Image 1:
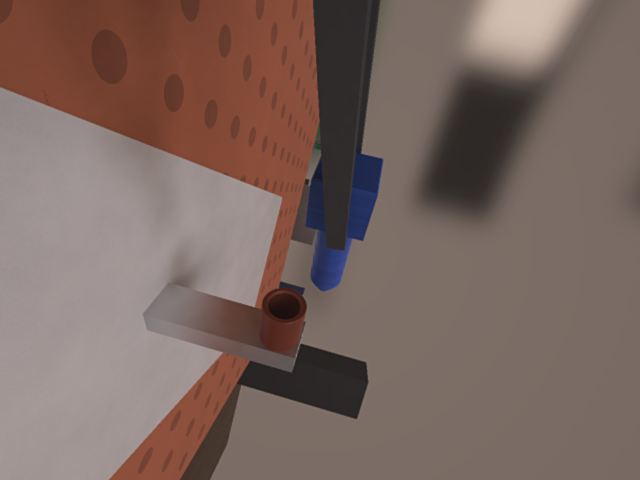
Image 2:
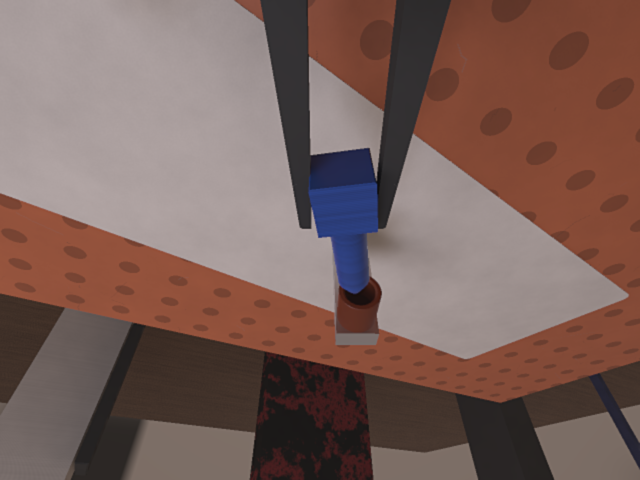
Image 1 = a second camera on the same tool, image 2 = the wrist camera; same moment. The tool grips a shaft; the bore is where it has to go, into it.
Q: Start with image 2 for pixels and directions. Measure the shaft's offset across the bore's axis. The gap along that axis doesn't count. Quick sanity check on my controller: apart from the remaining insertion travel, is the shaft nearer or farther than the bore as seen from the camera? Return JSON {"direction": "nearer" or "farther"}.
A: {"direction": "nearer"}
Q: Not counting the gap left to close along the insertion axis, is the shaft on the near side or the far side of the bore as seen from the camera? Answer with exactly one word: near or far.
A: near
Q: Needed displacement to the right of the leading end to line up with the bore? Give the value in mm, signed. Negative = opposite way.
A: 2.9
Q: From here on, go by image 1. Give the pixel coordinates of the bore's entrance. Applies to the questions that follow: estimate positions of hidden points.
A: (284, 304)
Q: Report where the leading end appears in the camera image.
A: (323, 286)
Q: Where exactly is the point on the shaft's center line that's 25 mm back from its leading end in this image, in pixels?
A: (330, 253)
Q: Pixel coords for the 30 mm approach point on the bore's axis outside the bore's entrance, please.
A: (290, 266)
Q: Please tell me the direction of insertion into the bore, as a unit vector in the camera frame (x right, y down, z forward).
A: [-0.17, 0.76, 0.63]
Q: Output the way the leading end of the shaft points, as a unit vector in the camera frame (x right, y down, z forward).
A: [-0.12, 0.67, 0.73]
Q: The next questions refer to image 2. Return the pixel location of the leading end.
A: (354, 288)
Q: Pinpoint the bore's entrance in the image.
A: (360, 290)
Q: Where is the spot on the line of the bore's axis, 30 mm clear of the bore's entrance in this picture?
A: (365, 257)
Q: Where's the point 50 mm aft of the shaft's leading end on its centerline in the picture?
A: (345, 209)
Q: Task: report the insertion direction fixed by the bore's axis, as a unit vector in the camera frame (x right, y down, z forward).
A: [0.00, 0.67, 0.74]
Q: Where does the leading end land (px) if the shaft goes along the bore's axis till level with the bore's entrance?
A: (350, 319)
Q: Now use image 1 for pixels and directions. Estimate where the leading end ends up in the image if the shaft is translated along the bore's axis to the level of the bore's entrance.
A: (313, 323)
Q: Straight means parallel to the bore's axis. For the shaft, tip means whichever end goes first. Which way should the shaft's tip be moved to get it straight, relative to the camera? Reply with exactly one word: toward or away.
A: toward
